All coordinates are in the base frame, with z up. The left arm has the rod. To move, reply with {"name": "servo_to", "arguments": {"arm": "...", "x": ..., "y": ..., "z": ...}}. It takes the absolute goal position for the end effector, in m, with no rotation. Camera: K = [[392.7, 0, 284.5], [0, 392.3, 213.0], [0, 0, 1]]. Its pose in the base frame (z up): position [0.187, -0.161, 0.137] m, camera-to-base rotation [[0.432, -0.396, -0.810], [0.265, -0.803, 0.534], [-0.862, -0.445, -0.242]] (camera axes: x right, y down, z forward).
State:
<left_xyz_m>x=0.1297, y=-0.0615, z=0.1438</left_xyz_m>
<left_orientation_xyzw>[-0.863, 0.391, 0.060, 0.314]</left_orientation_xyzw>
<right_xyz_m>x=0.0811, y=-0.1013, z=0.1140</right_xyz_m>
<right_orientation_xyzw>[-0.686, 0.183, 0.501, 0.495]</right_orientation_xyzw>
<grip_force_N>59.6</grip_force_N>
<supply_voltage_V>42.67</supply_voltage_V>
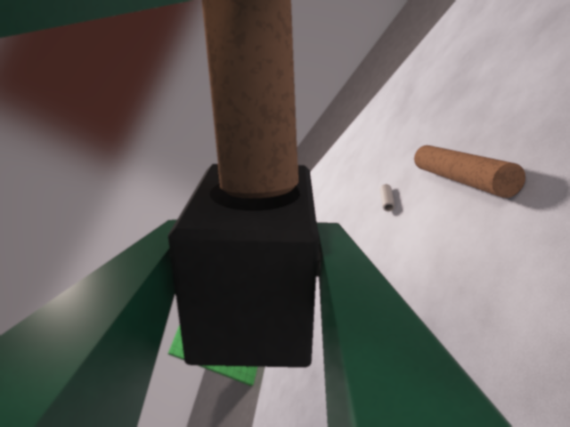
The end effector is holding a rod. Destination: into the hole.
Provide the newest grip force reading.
59.6 N
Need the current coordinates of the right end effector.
x=0.0811, y=-0.1013, z=0.1140
